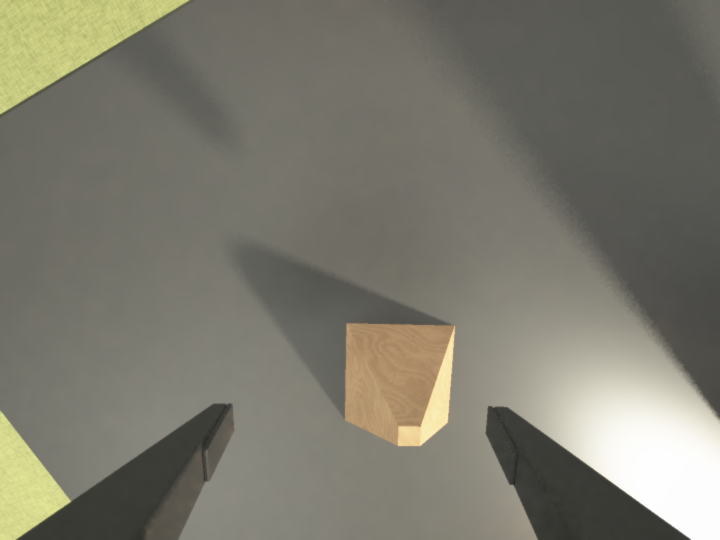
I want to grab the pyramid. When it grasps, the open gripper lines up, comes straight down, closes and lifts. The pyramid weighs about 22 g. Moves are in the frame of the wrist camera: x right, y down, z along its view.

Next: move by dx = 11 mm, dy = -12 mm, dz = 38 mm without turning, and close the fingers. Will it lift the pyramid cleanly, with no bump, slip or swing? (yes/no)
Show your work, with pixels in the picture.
Open fingertips: (293, 350) and (486, 352)
Their height above the table: 21 mm
Way in: clear.
Between the pads: nothing. They close 2 mm to the side of it.
Answer: no

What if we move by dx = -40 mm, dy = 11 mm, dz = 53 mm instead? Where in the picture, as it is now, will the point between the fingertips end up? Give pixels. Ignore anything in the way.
(263, 401)

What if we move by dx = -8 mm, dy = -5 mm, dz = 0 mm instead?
(333, 400)

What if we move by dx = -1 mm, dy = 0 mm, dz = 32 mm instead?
(357, 387)
